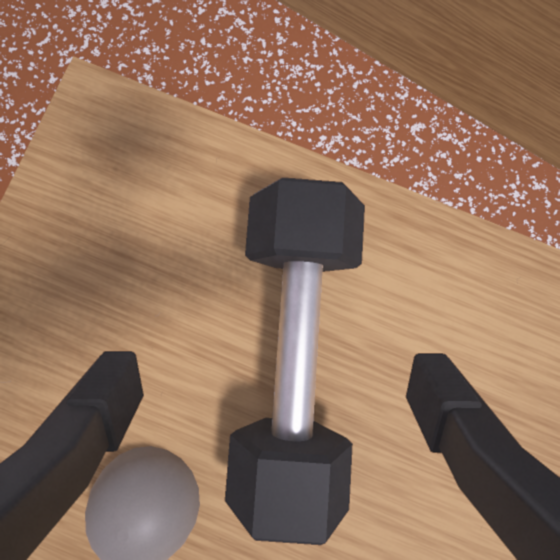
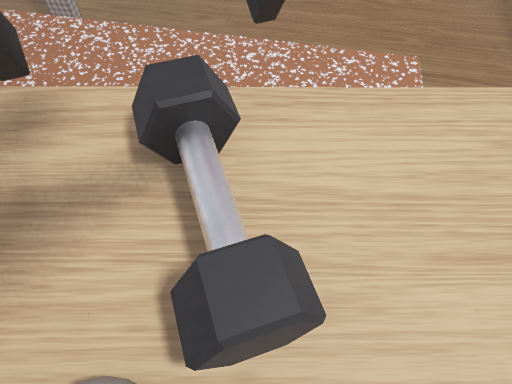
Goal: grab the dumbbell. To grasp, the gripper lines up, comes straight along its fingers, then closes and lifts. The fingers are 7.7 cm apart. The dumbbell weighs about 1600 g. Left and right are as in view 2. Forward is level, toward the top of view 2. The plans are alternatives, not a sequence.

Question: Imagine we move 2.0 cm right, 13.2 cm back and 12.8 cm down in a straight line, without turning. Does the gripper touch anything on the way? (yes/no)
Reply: yes

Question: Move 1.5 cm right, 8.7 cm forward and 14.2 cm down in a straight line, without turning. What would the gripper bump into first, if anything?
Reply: The dumbbell

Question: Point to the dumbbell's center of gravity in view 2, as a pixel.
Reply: [211, 191]
